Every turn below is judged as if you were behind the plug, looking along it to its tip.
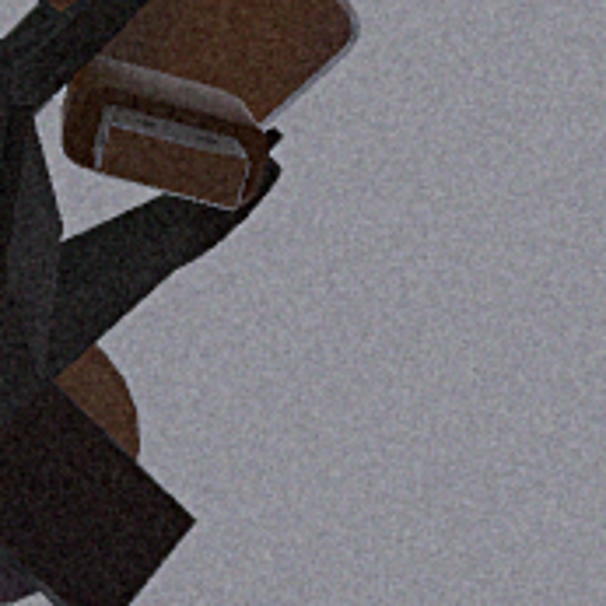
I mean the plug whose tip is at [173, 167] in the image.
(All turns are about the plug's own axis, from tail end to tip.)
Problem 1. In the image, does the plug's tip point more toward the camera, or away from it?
Toward
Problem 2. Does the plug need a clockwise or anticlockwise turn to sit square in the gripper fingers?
Anticlockwise
